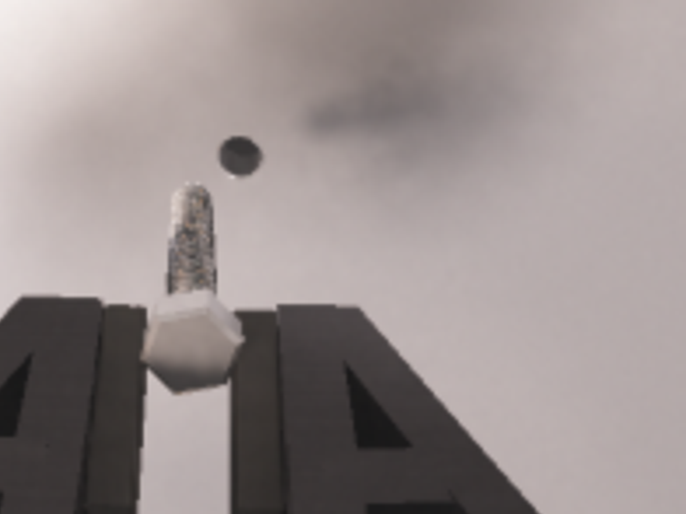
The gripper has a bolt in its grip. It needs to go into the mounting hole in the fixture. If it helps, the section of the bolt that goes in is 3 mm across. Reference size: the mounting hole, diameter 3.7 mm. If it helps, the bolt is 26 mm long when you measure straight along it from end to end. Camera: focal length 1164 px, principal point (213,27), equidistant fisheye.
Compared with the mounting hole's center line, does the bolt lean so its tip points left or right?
Left

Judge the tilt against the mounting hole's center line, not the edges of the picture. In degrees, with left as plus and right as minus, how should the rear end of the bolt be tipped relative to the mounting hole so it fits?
+5°

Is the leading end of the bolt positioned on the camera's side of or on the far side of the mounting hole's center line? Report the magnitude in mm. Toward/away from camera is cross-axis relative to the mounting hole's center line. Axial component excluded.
Camera's side, 3.3 mm

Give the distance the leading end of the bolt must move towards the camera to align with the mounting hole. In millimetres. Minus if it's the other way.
-3.3

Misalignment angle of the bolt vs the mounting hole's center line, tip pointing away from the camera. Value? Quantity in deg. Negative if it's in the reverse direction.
+10

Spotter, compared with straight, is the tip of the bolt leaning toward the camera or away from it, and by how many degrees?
Away from the camera, 10°

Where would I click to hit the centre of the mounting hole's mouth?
(239,158)

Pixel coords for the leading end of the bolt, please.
(192,202)

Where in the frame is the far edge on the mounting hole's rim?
(235,176)

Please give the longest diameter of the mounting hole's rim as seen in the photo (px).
43 px

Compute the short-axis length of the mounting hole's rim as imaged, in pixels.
39 px

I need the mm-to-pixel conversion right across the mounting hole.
11.6

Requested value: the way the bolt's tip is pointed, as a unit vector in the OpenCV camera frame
[-0.01, -0.16, 0.99]

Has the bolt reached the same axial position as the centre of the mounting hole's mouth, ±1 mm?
No

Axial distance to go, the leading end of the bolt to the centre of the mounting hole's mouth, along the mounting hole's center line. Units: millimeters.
16.5 mm

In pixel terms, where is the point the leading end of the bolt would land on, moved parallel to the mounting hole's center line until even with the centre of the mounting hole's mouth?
(217,115)

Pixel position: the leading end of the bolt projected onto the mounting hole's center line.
(219,250)
